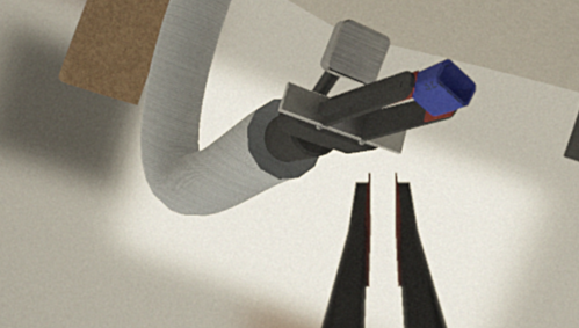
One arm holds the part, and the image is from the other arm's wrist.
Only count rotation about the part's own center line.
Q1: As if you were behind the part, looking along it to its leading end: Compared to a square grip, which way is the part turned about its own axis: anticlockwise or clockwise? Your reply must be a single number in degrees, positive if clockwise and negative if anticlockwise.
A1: -18
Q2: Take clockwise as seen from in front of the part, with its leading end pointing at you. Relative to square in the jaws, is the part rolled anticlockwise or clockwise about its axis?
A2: clockwise
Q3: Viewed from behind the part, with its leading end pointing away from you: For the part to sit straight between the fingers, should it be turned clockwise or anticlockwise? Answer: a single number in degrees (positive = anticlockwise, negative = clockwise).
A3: -18
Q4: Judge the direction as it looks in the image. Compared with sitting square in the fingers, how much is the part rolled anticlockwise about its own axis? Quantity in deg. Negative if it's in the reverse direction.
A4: -18
